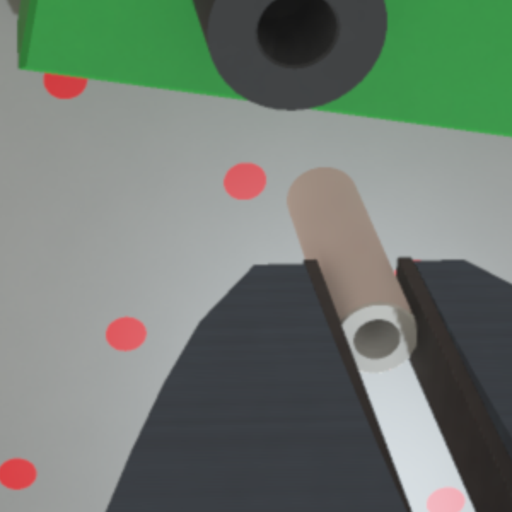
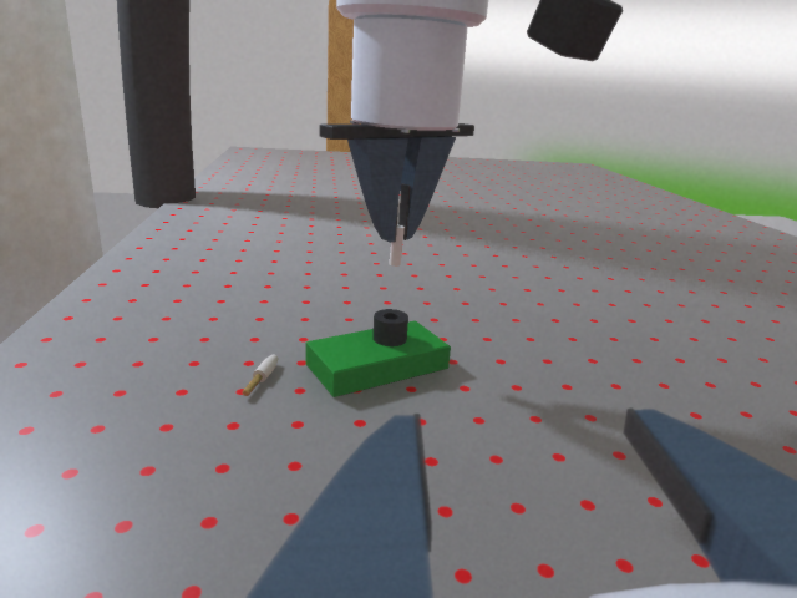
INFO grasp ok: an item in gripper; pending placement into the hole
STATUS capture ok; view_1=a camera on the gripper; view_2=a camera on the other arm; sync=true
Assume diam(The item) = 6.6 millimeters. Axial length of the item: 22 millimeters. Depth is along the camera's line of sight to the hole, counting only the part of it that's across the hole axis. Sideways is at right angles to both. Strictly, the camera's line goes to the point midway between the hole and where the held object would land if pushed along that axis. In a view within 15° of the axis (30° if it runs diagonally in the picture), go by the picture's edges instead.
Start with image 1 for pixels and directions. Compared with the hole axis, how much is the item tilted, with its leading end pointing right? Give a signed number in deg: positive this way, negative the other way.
1
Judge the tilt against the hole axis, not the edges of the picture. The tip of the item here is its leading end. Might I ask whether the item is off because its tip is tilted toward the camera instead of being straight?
No
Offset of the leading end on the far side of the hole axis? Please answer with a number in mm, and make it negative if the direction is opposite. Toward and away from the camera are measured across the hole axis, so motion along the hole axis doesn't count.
2
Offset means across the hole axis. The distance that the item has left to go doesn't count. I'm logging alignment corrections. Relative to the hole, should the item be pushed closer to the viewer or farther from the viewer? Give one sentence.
It should be pushed closer to the viewer.
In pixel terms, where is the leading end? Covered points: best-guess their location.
x=322, y=198
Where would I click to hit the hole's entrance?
x=297, y=29
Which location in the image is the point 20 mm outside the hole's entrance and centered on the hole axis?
x=337, y=111
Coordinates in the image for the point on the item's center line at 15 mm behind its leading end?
x=357, y=288
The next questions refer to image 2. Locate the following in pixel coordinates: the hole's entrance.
x=391, y=316
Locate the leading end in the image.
x=394, y=264
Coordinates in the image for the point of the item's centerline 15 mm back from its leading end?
x=397, y=239
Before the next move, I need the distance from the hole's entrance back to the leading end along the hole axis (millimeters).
30
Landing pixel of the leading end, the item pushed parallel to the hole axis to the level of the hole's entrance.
x=391, y=312
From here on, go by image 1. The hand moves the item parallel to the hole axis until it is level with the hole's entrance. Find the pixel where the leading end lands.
x=265, y=61
